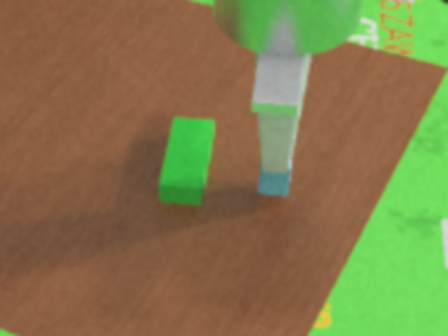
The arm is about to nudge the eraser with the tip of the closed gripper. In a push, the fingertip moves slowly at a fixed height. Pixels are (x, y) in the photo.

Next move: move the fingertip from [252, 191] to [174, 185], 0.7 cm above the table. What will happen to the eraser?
It slides, and turns clockwise by about 35° (seen from above).
